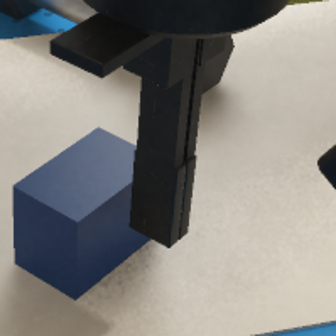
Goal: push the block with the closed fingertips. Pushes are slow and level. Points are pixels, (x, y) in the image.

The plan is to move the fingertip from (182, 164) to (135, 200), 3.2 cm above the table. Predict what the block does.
It slides, and turns clockwise by about 15° (seen from above).
